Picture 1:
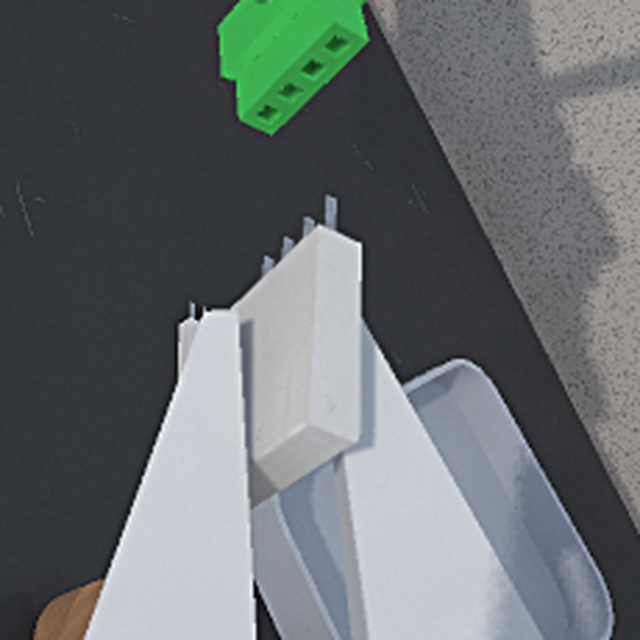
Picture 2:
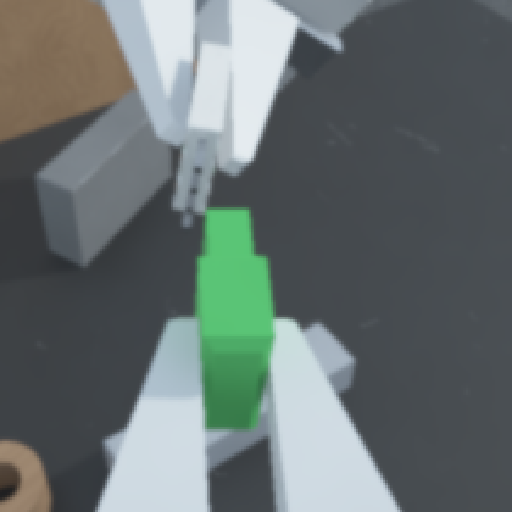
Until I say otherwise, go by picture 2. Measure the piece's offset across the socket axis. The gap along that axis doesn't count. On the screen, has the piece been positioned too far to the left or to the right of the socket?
It has been positioned too far to the left.
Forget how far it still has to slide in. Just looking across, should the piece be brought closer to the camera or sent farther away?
closer
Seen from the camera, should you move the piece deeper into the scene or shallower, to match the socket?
Shallower
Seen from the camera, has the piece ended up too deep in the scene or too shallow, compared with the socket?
Too deep
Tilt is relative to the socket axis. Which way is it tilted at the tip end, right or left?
left
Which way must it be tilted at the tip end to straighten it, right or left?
right
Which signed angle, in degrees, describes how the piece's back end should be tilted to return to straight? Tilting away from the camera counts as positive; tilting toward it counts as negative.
-4°
